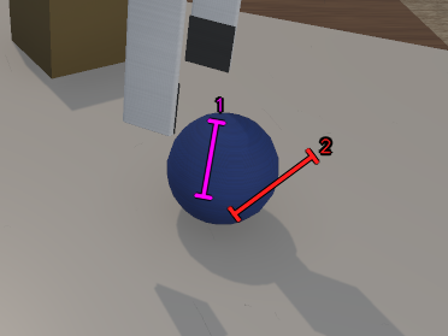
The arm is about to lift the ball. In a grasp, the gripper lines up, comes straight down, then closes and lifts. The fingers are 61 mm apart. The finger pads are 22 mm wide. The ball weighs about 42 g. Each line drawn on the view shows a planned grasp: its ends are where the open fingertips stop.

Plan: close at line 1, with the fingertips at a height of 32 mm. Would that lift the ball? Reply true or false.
true
